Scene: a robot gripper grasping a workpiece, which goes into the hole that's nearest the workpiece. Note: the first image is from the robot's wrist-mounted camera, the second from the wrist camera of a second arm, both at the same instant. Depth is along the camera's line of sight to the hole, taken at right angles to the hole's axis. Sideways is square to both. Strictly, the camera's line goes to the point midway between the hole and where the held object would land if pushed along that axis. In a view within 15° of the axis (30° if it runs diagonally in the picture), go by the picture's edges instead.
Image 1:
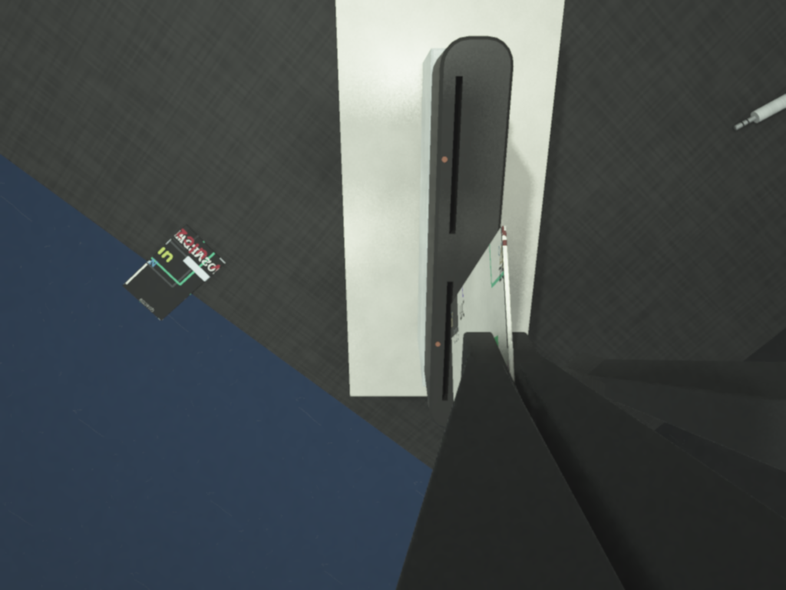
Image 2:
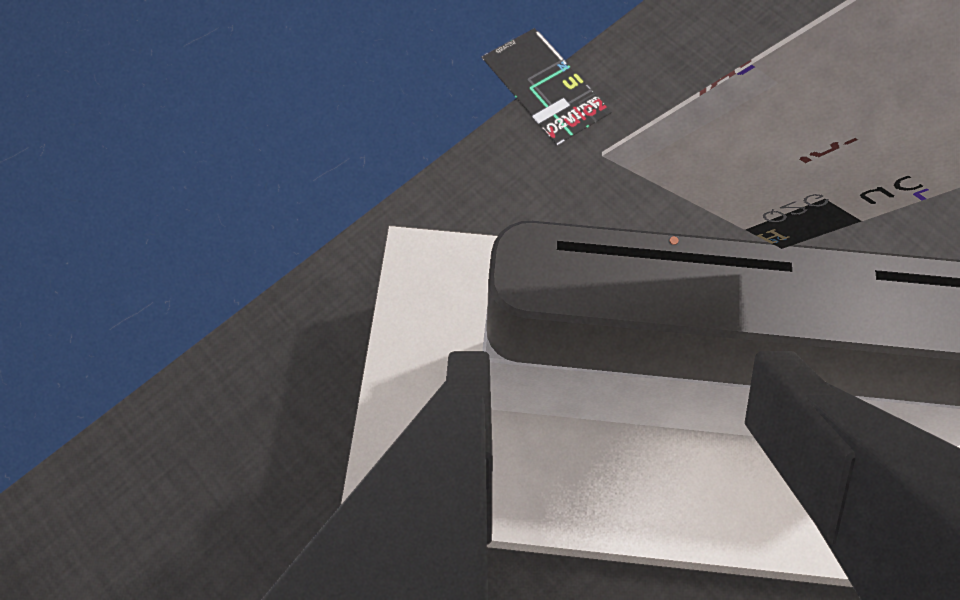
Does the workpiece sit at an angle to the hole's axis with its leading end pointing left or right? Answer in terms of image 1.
Left

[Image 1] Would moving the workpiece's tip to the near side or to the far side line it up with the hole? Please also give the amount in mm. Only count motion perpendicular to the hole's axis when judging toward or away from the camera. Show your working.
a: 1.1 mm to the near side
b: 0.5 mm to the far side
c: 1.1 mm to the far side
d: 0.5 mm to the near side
Image 1: leading end at (454, 375), hole at (447, 343)
Image 2: leading end at (699, 205), hole at (673, 256)
Let g be the gap along the axis, d the offset away from image 1's camera, and s the offset to the right in image 1
s ≈ -0.3 mm
In image 1 it looks 11.9 mm out along the axis: 0.46 g + 0.89 d = 11.9
In image 2 it looks 11.4 mm out along the axis: 0.5 g - 0.58 d - 0.64 s = 11.4
Solving: g = 23.7 mm, d = 1.1 mm
Answer: a

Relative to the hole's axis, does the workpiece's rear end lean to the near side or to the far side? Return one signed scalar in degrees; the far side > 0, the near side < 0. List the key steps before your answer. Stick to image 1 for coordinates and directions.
Leading end at (454, 375)
50 mm back along its center line: (478, 365)
If it were straight, that would be at (475, 466)
The difference has a component of 80.5 px to the near side
At about 3.05 px/mm, that's 80.5 / 3.05 = 26.4 mm
Its rear end leans asin(26.4 / 50) = 32° that way, so its leading end points to the far side
Answer: -32

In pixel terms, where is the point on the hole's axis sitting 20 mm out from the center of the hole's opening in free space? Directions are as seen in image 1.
(452, 367)

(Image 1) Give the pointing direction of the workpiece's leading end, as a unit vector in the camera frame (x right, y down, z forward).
[-0.01, 0.22, 0.98]

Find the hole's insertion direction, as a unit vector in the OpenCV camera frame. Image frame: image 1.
[0.00, -0.35, 0.94]

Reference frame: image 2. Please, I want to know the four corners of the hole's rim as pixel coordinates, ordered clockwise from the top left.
(557, 240), (791, 262), (792, 272), (556, 250)

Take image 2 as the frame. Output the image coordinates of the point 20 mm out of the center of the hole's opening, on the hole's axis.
(699, 214)

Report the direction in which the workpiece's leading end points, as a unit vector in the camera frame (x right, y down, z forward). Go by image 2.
[-0.55, 0.25, 0.80]

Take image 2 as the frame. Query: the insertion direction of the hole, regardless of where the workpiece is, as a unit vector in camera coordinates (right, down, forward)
[0.00, 0.37, 0.93]

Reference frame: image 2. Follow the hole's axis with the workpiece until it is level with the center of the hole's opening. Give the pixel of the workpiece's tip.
(668, 255)

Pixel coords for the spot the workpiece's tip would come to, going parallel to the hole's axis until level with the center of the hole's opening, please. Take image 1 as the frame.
(447, 346)
